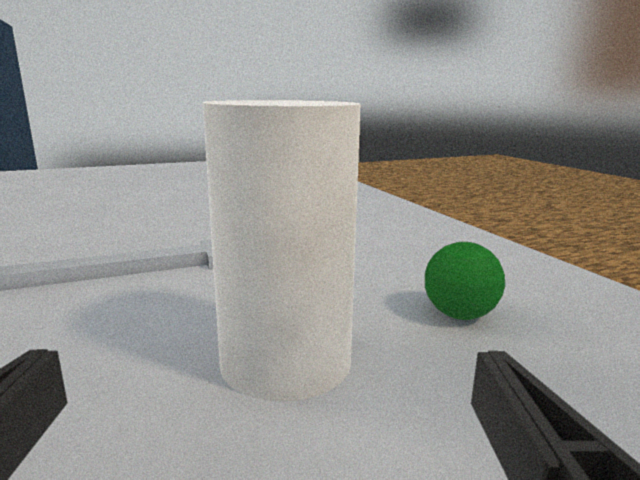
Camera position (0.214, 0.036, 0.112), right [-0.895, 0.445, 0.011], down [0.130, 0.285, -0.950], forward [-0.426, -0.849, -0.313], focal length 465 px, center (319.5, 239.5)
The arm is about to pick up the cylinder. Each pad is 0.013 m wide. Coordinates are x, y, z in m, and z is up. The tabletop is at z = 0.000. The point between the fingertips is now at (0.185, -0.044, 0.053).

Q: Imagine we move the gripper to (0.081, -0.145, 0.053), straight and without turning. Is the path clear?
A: No

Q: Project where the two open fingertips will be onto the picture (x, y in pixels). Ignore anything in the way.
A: (307, 212) and (483, 213)

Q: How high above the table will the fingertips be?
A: 0.053 m
